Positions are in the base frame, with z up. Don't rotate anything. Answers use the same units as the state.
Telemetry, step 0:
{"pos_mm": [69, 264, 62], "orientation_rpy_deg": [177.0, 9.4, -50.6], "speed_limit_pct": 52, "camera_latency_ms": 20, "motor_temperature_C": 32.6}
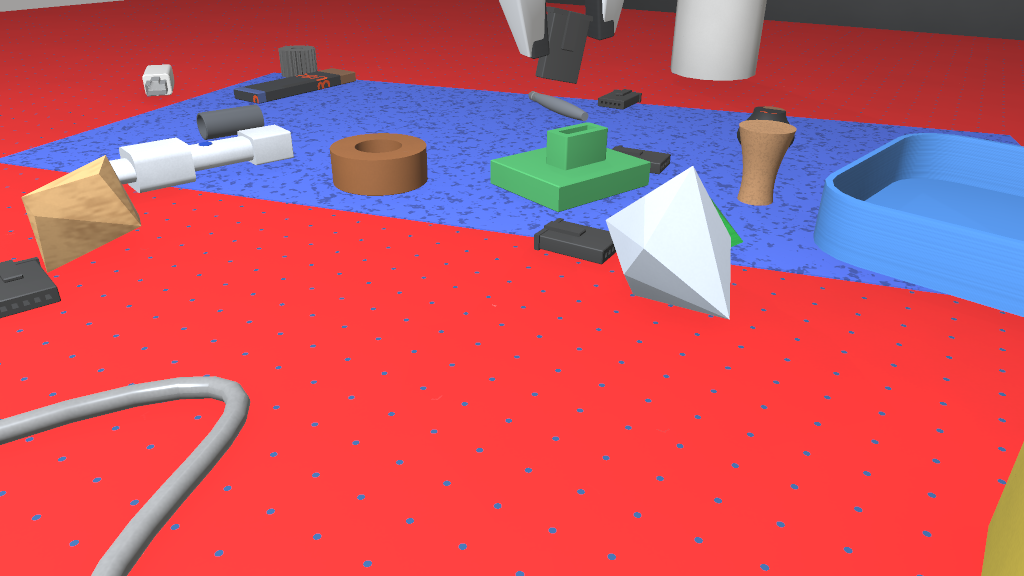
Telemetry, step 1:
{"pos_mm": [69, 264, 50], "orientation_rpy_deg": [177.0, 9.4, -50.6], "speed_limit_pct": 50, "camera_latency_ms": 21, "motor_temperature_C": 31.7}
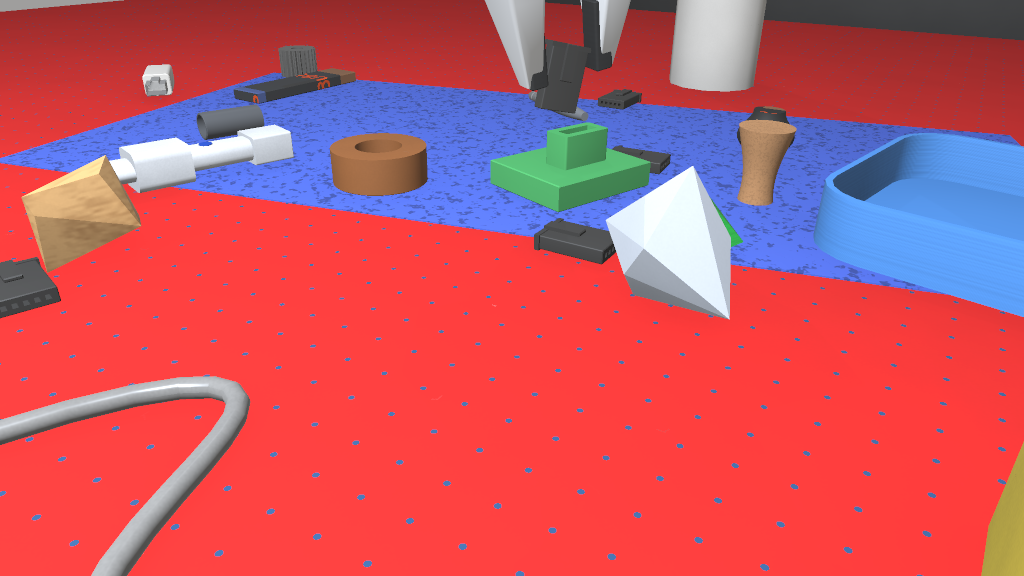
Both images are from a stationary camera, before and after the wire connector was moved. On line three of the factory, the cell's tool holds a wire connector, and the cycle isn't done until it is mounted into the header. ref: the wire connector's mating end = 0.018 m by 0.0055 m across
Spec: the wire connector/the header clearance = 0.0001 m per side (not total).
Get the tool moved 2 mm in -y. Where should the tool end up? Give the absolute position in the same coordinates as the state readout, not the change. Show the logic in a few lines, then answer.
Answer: Now at [69, 264, 50]
Move by [0, -2, 0]
x: 69 + 0 = 69
y: 264 - 2 = 262
z: 50 + 0 = 50
So: [69, 262, 50]
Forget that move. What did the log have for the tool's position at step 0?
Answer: [69, 264, 62]
